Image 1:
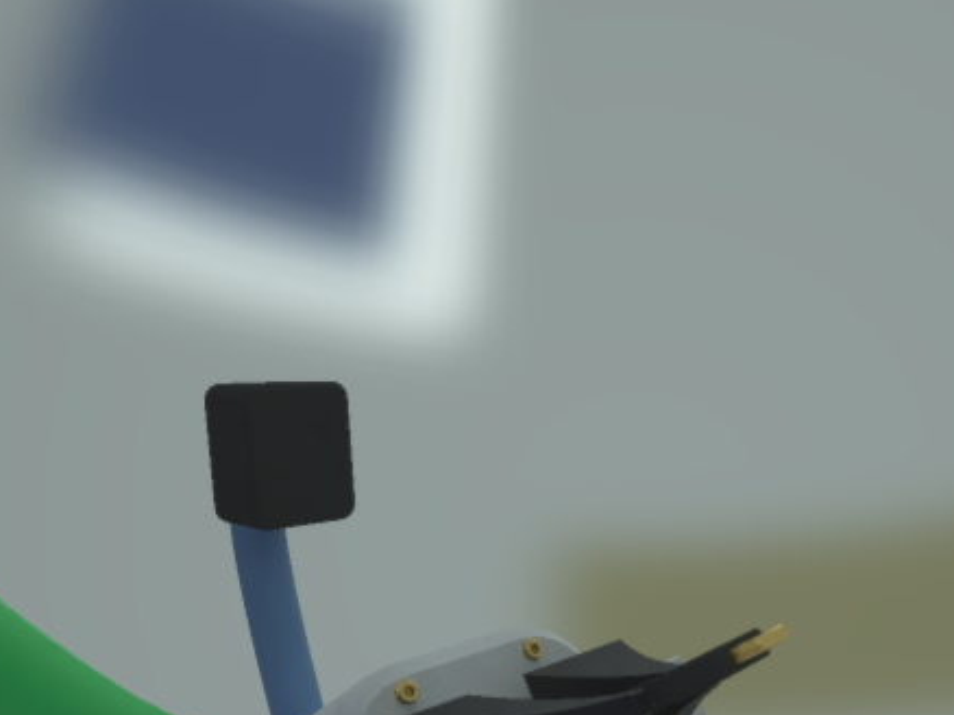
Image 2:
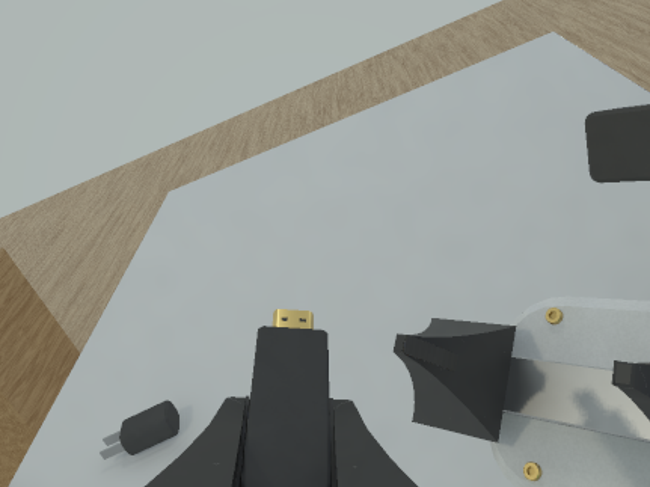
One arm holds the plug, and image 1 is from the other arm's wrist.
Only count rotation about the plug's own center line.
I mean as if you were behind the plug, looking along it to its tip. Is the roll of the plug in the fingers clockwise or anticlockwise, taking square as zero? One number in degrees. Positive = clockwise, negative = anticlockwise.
3
